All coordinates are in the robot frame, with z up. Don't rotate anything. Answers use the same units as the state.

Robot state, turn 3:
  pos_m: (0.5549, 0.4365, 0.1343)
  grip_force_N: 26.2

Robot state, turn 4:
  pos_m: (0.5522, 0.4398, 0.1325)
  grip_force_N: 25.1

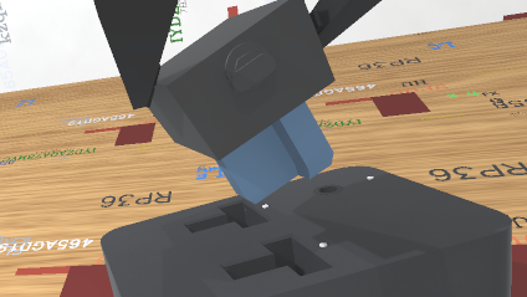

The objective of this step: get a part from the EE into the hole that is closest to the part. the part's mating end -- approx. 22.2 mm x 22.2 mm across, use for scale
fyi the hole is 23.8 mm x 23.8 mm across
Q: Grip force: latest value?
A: 25.1 N
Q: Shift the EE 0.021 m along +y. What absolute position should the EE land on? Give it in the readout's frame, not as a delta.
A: (0.5522, 0.4608, 0.1325)
